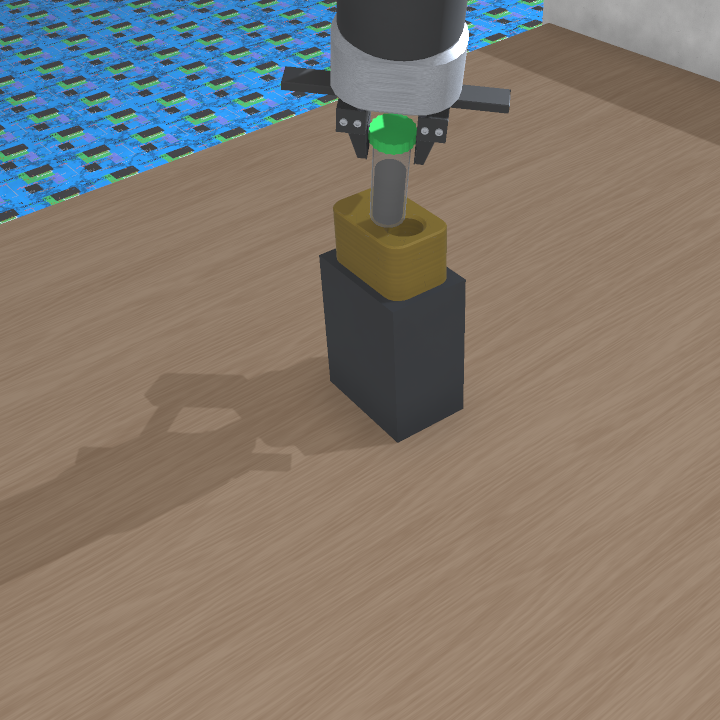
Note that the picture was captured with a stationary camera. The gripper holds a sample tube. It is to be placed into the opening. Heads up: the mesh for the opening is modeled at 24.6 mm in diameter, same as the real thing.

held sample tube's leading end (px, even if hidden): (387, 215)
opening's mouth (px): (404, 225)
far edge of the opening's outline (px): (404, 215)
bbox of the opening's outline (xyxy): [386, 215, 423, 235]
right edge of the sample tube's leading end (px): (403, 216)
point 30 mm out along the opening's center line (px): (403, 184)
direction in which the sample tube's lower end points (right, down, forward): [-0.03, 0.59, 0.80]
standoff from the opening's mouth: 0.0067 m
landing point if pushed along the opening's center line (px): (387, 224)
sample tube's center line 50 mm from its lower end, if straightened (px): (384, 145)
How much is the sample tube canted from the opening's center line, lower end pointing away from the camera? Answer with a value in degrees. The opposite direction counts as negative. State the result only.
15
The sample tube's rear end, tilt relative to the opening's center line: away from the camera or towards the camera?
towards
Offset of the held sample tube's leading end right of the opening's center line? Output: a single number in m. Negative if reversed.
-0.0112
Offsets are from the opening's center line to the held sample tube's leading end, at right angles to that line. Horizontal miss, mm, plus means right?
-11.2 mm
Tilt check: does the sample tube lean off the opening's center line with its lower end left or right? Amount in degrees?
left, 4°
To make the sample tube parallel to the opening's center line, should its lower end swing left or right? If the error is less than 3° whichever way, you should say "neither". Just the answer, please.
right
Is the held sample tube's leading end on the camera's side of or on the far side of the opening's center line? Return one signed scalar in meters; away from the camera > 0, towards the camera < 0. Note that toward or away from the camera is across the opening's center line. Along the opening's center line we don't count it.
0.0012
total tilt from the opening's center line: 16°
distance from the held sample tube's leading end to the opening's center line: 0.0113 m
